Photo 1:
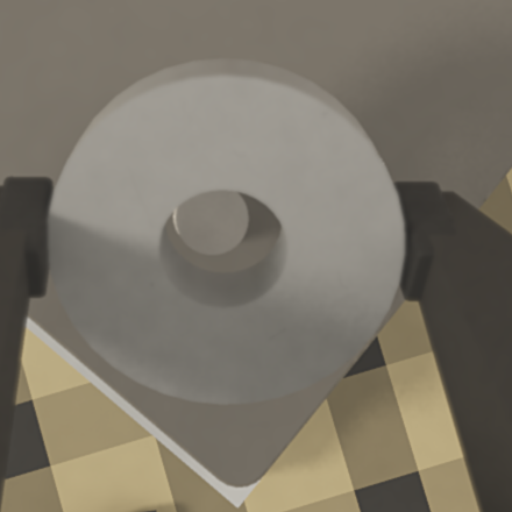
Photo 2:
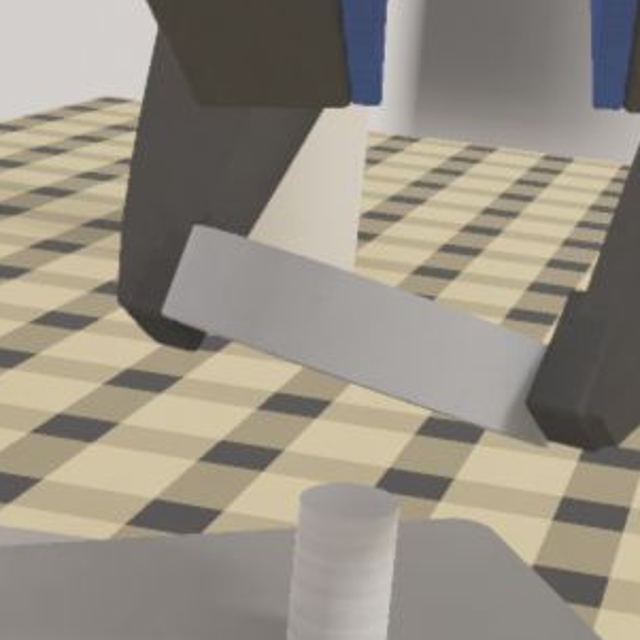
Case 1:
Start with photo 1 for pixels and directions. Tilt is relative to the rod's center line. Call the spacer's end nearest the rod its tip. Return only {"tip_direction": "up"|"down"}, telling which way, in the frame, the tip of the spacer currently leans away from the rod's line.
{"tip_direction": "up"}
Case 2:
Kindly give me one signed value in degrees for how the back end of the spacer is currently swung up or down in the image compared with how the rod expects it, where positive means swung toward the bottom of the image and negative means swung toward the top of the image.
+21°
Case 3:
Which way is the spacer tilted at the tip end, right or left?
Right
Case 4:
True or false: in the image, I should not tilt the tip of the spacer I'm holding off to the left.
False
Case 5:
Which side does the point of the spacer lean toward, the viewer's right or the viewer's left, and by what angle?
The viewer's right, 4°
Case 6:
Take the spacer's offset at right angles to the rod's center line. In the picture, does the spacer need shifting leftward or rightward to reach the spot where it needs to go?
It needs shifting leftward.
